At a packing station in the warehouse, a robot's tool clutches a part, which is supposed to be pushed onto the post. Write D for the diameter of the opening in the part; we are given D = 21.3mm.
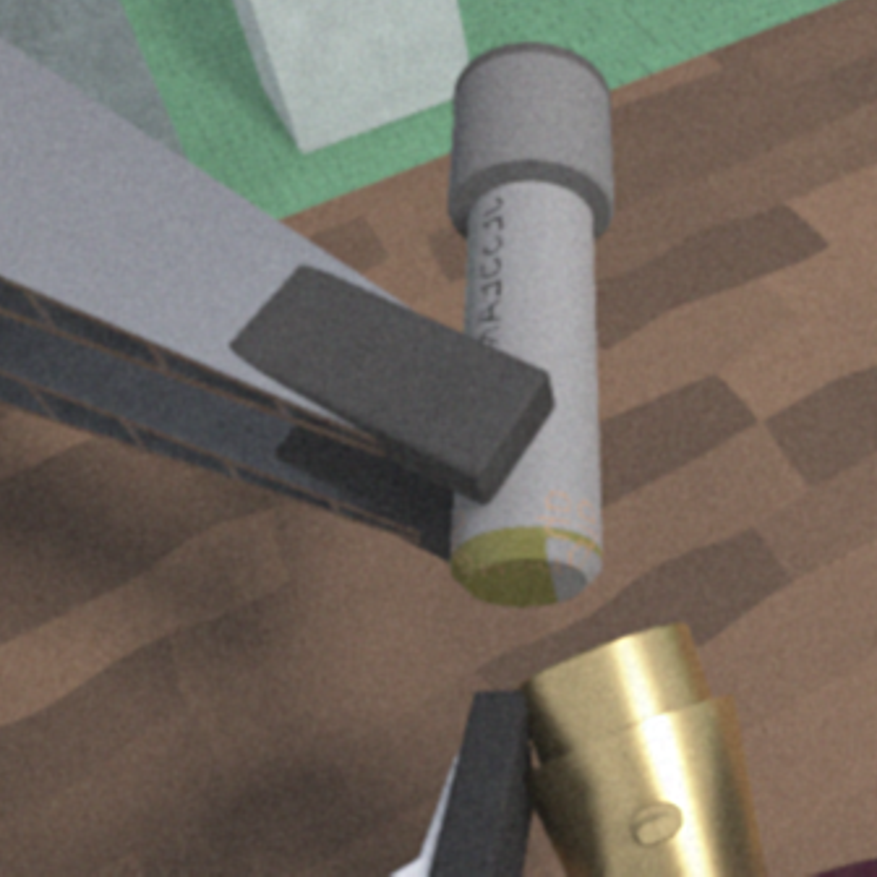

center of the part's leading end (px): (603, 655)
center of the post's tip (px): (526, 583)
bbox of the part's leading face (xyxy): [516, 622, 687, 689]
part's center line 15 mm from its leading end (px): (639, 770)
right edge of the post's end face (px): (587, 581)
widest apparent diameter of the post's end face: 122 px
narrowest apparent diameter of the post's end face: 49 px
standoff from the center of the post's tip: 6.9 mm
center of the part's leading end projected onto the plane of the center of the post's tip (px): (601, 606)
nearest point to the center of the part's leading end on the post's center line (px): (526, 635)
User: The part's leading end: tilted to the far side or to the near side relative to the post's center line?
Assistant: near side
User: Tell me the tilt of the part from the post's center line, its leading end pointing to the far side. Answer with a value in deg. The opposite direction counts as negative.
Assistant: -13
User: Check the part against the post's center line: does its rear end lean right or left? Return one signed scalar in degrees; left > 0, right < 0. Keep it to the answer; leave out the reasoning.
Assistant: -17
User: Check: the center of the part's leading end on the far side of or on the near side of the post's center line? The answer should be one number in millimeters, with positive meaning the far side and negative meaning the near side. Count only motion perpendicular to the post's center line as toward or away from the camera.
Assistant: 8.5
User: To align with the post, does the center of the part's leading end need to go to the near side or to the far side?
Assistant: near side
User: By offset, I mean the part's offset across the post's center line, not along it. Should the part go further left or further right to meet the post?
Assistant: left
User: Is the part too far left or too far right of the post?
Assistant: right
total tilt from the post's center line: 21 degrees
